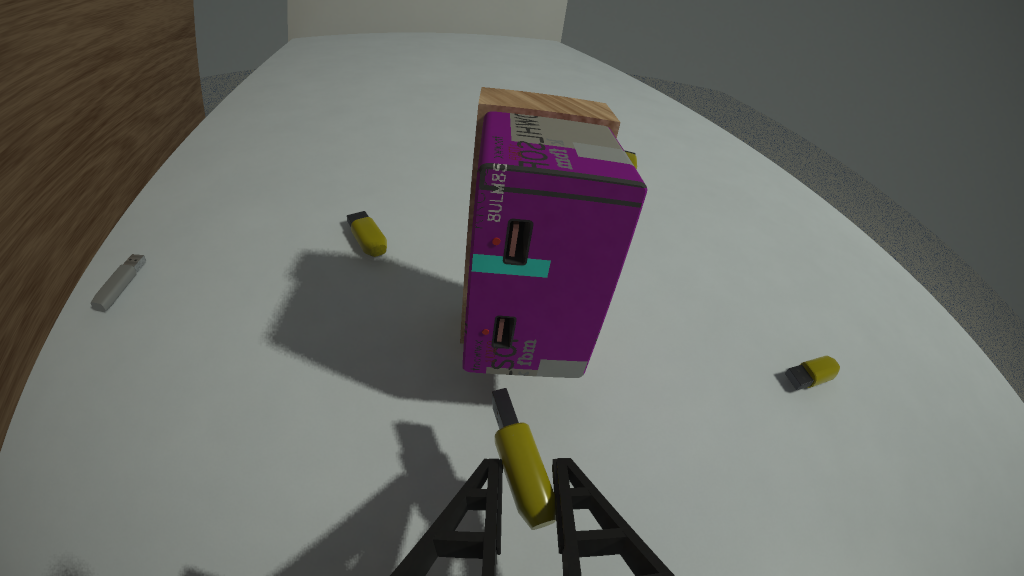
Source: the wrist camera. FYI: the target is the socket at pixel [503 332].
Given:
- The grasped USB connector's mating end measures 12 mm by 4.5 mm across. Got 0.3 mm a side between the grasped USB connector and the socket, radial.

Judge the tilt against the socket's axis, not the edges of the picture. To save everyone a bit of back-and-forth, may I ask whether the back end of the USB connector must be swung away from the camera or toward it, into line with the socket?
Toward
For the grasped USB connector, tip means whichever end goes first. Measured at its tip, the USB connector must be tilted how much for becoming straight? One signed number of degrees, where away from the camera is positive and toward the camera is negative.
+10.2°
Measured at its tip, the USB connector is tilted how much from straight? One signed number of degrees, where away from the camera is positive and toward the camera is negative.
-10.2°
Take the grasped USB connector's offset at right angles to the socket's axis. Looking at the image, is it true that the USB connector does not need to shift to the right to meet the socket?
No
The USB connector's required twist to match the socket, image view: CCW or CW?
CW
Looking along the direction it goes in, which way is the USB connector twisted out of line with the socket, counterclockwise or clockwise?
It's twisted 7.2° counterclockwise out of line.
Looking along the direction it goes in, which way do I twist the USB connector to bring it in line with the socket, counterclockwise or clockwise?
Twist it 7.2° clockwise.
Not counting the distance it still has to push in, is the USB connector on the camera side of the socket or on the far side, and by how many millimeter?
On the far side, 16 mm.
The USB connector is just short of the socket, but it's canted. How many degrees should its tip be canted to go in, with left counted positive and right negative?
-16.6°
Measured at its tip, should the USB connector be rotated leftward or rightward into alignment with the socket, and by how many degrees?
Rightward, 16.6°
